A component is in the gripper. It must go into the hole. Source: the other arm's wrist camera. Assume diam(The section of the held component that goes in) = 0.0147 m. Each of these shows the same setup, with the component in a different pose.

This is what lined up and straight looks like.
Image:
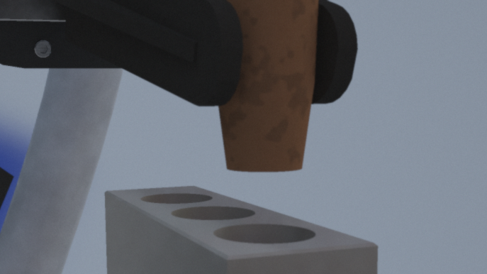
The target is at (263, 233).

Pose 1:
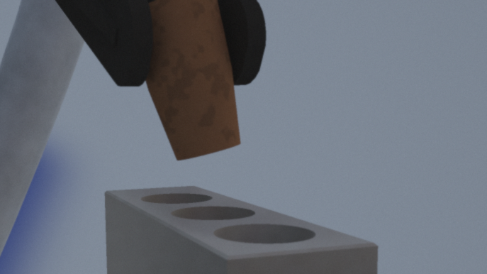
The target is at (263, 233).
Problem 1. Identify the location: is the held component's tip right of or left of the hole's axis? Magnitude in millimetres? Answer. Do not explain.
8.9 mm left
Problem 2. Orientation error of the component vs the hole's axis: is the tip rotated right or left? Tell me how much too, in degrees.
13.9° right
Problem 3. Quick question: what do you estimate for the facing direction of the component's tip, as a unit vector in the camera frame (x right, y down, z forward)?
[0.26, 0.96, 0.10]

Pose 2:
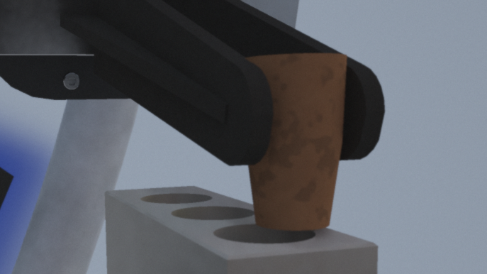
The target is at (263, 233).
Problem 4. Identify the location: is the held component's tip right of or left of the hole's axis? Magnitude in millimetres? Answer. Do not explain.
4.3 mm right
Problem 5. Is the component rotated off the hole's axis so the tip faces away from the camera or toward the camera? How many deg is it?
0.0°
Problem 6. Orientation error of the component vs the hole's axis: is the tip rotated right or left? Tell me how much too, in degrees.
0.0°
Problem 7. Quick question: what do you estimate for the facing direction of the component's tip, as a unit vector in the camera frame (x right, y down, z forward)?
[0.02, 0.99, 0.13]

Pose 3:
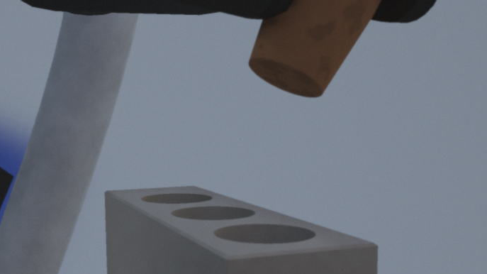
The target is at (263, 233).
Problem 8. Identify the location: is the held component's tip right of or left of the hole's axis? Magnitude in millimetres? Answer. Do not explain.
3.0 mm right
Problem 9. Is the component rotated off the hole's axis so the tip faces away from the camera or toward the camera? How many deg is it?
16.9° toward
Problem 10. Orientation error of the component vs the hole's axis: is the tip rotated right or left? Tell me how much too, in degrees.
24.4° left
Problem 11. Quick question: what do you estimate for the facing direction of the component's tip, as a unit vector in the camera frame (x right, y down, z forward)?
[-0.44, 0.90, -0.06]

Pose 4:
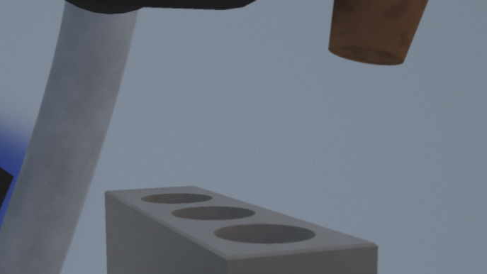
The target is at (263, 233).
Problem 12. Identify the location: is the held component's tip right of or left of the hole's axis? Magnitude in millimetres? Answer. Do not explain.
14.9 mm right
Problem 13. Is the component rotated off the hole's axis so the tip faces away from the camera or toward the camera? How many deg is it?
8.0° toward
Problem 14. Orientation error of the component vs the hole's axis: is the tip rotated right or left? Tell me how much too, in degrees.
12.9° left
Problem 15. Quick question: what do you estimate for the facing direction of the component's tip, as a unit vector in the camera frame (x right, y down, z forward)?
[-0.23, 0.97, 0.05]
